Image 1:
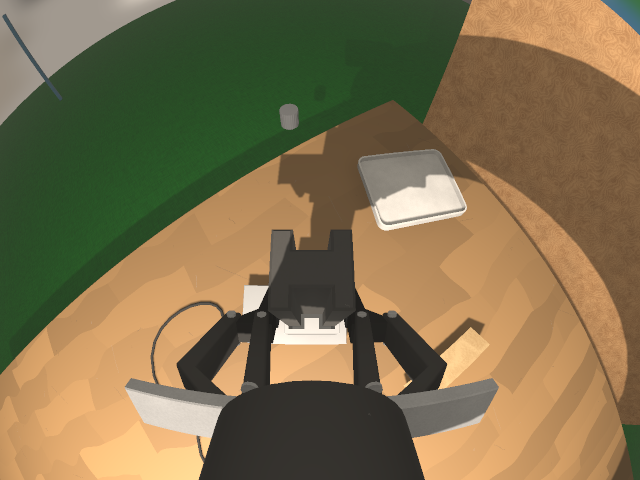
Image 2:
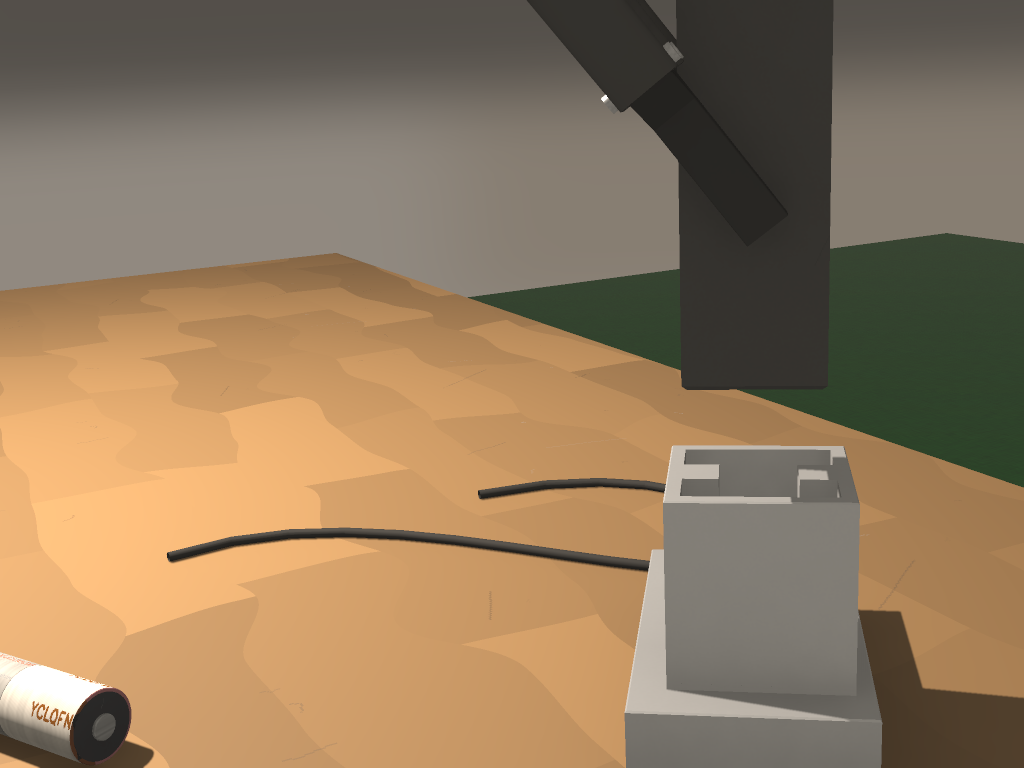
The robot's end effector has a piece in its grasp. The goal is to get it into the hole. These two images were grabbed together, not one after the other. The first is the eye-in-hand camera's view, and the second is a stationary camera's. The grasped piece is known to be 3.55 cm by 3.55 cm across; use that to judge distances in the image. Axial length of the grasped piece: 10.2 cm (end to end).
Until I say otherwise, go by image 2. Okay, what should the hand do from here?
It's lined up and straight, so slide it straight in.

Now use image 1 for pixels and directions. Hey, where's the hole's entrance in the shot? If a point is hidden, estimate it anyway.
(311, 306)

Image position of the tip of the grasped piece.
(311, 303)

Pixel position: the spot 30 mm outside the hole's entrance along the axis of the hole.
(311, 301)

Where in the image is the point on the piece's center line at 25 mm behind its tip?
(311, 298)

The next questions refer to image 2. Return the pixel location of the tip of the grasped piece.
(753, 373)

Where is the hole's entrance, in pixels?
(758, 471)

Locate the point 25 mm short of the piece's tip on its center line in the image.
(753, 278)

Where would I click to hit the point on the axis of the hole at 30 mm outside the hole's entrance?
(758, 361)

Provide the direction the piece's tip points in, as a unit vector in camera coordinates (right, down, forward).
[0.04, 0.97, 0.25]

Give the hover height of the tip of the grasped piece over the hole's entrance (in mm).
26.8

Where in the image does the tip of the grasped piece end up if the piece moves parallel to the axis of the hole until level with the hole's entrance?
(753, 471)

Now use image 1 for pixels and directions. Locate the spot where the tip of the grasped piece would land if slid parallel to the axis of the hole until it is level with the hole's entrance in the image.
(311, 307)

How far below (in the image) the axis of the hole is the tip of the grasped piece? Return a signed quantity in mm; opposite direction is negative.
1.4
